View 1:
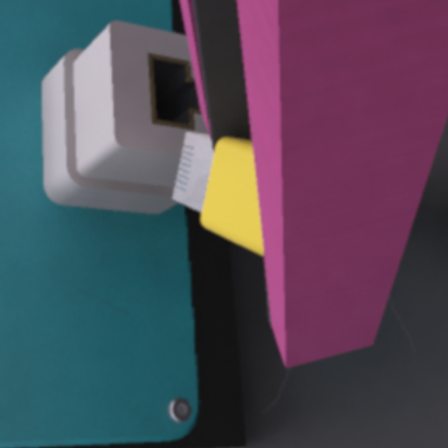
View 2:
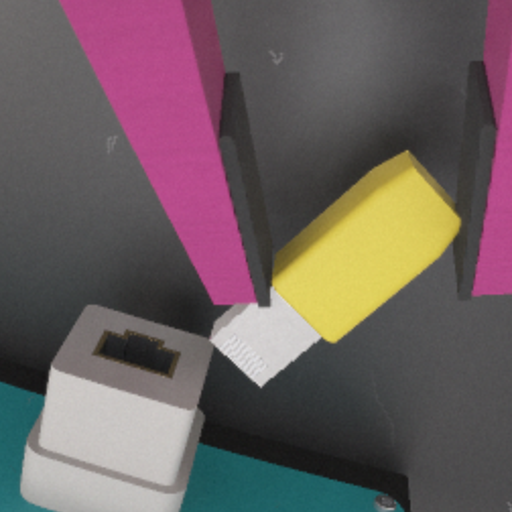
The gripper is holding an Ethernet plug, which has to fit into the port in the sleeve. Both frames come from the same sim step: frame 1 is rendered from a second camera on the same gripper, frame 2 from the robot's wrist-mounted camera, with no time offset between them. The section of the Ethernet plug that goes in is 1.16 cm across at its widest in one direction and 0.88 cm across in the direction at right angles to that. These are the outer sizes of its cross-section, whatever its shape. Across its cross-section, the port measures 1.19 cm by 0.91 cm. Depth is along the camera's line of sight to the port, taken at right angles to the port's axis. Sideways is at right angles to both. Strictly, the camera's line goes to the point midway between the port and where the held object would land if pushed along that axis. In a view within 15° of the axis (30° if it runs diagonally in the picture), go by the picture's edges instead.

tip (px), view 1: (195, 167)
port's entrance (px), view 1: (171, 91)
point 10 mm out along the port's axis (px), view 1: (199, 68)
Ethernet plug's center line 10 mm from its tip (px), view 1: (226, 179)
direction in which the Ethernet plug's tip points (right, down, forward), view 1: [-0.51, -0.23, 0.83]
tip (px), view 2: (236, 355)
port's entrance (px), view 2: (137, 353)
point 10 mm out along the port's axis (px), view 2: (149, 302)
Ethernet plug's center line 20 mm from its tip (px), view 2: (325, 279)
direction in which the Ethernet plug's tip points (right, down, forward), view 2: [-0.72, 0.63, 0.28]
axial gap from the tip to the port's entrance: 4.7 mm
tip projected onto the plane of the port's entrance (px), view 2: (229, 377)
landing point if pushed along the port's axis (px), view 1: (181, 175)

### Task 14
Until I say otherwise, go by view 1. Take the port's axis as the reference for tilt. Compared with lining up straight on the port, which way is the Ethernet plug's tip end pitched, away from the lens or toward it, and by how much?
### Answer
Away from the lens, 18.0°

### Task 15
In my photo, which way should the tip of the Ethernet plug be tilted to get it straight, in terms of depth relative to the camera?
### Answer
Toward the camera

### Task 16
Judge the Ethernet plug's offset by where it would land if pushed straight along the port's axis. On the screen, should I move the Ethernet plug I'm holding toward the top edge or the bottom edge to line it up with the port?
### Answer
top

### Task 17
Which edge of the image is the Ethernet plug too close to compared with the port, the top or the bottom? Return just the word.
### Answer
bottom

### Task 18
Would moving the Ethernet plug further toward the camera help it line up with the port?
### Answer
No
